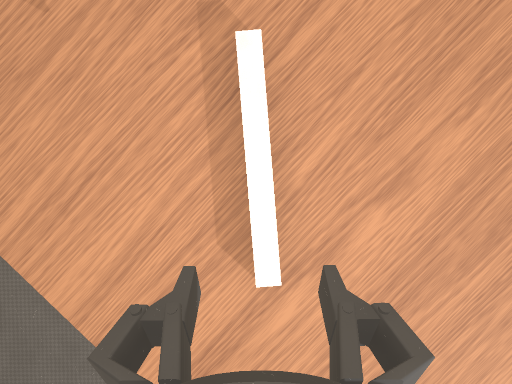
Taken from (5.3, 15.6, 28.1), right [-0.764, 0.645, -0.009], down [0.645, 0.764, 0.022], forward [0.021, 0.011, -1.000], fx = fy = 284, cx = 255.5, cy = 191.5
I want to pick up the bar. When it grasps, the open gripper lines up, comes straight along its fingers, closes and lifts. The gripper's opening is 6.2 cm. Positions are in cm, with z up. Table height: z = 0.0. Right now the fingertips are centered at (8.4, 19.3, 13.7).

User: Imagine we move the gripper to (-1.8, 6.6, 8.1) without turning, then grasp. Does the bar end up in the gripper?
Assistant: No.

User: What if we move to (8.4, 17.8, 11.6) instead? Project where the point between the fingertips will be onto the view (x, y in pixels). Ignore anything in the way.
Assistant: (243, 248)

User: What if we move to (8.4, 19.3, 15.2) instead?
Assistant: (259, 290)

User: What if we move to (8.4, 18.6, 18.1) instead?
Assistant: (247, 305)

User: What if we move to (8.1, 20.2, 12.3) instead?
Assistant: (273, 282)

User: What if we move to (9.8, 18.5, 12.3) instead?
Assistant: (230, 276)

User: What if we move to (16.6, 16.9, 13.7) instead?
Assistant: (106, 346)

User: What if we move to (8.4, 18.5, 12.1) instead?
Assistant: (250, 259)
